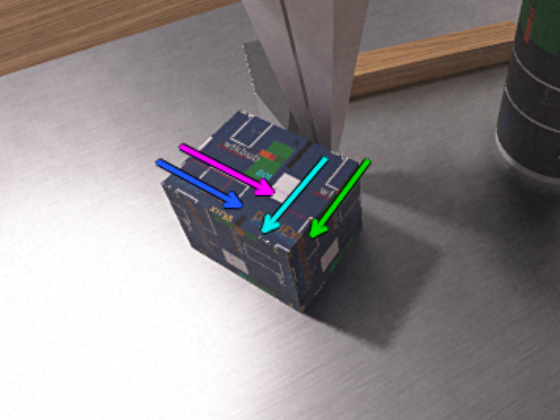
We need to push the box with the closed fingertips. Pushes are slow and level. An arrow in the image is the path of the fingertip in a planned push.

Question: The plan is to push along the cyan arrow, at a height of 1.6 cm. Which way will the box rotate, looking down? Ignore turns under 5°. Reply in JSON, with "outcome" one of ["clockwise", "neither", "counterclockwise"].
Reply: {"outcome": "neither"}
